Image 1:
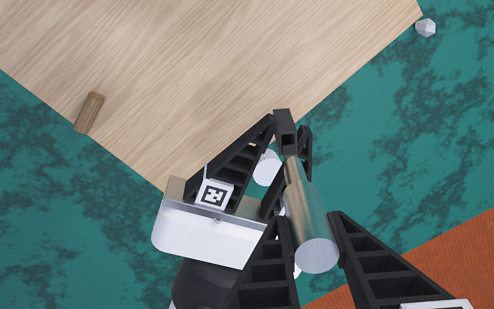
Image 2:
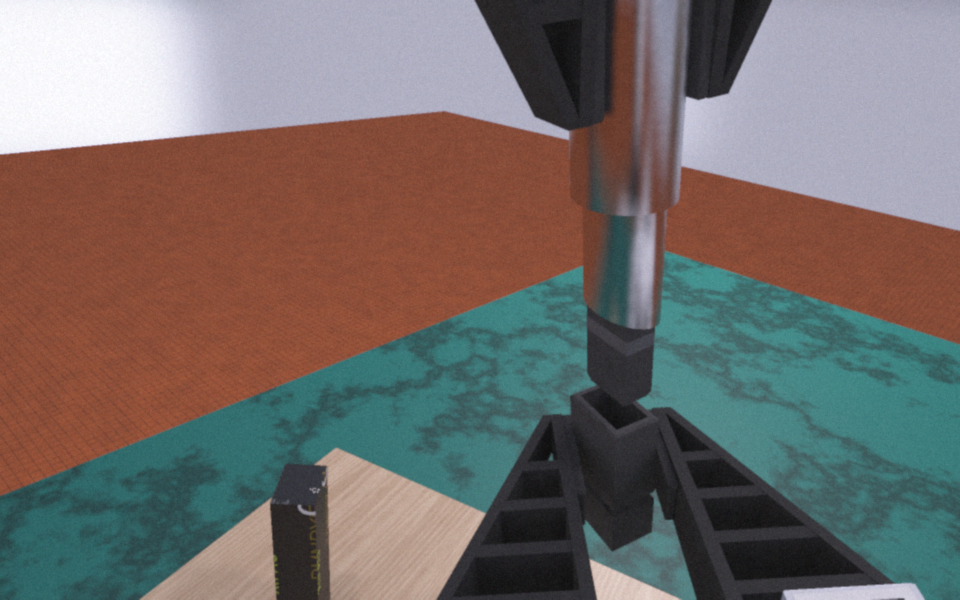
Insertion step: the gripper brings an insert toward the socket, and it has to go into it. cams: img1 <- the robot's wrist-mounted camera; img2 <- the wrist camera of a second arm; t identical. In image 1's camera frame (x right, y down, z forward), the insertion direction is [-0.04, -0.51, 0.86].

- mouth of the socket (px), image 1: (288, 143)
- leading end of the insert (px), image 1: (288, 152)
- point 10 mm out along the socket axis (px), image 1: (290, 154)
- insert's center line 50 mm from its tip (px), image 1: (307, 222)
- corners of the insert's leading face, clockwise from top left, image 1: (283, 145), (293, 144), (294, 159), (284, 160)
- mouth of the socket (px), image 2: (613, 405)
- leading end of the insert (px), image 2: (618, 387)
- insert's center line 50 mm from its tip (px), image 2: (626, 88)
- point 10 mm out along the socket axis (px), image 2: (614, 359)
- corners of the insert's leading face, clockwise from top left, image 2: (591, 380), (613, 370), (646, 395), (623, 406)
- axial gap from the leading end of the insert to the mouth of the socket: 5.3 mm
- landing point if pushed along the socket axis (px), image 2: (617, 412)
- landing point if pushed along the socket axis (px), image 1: (287, 147)
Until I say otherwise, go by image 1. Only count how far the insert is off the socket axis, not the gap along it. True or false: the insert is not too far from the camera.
False
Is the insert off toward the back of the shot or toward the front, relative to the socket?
Toward the back
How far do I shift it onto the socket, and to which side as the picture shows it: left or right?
0.8 mm to the right
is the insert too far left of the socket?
yes
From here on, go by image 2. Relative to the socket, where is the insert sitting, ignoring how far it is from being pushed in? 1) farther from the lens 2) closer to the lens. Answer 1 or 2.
2
